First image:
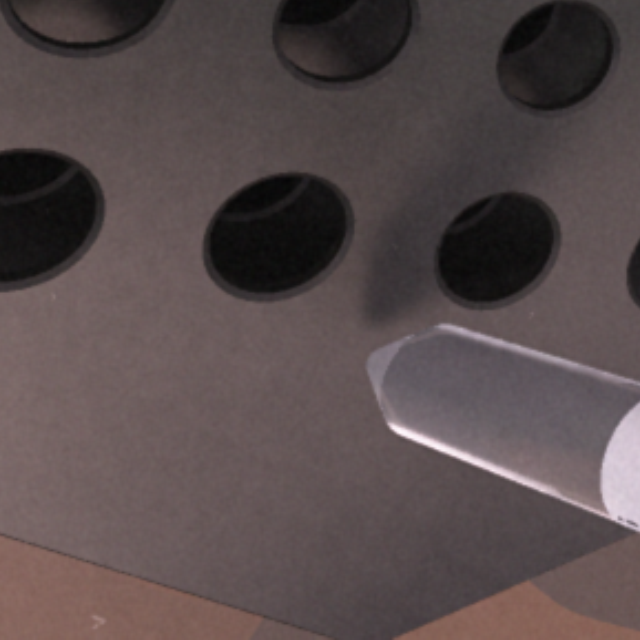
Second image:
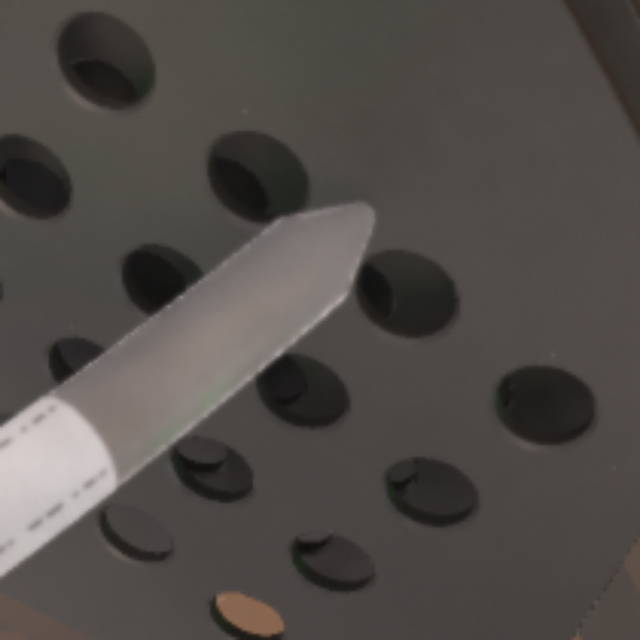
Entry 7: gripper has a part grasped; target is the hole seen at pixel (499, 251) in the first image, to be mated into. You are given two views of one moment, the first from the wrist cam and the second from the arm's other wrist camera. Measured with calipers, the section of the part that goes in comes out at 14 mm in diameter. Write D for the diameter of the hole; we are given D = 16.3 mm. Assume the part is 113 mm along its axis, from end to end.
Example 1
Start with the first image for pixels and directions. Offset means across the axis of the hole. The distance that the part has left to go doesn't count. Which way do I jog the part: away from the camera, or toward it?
toward
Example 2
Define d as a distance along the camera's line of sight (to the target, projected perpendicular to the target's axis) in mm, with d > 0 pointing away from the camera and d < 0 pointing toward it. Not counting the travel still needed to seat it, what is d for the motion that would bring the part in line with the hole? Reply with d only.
-0.7
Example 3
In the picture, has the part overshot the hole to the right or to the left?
It has overshot to the left.
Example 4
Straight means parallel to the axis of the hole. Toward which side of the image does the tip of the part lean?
Left
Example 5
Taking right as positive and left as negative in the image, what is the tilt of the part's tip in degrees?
-21.3°
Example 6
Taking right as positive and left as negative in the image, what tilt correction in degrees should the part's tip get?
21.3°
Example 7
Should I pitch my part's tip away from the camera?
No.
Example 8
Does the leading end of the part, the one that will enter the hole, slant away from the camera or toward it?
away
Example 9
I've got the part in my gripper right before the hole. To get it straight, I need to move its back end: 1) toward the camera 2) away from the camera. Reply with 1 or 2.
2
